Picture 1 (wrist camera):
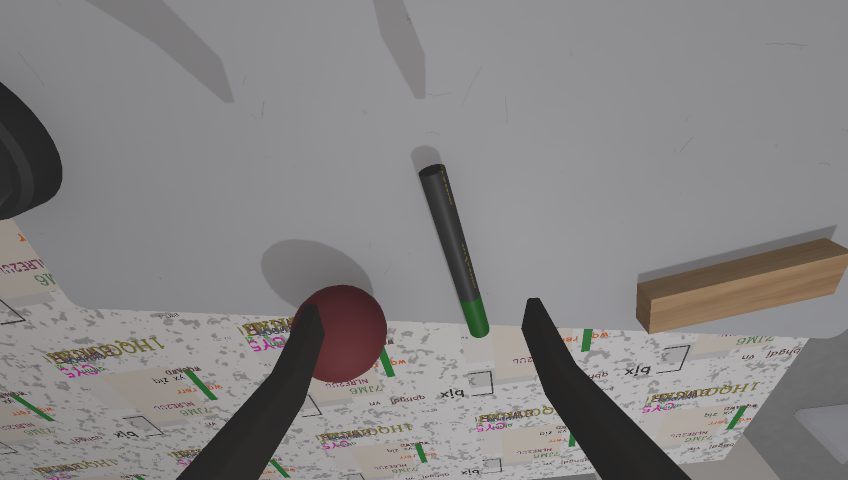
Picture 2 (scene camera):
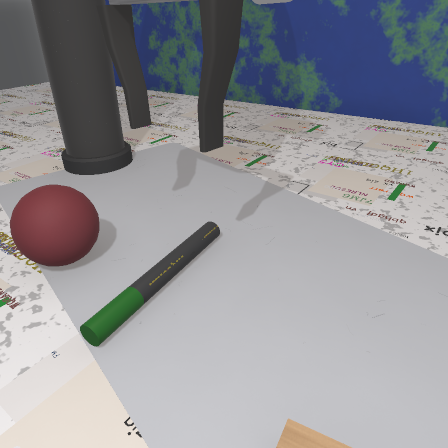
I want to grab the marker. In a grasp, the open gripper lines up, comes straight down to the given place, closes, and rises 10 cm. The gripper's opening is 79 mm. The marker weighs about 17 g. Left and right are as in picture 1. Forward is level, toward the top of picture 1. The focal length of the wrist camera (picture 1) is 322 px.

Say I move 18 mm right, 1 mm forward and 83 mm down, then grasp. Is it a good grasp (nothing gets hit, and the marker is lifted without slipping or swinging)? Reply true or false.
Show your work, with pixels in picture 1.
Open fingertips: (384, 215) and (515, 211)
Their height above the table: 14 mm
Way in: clear.
The fingers overlap it by 3 mm from their tips.
They meet a corner or a slope.
That's too steep for friction to hold.
Answer: false
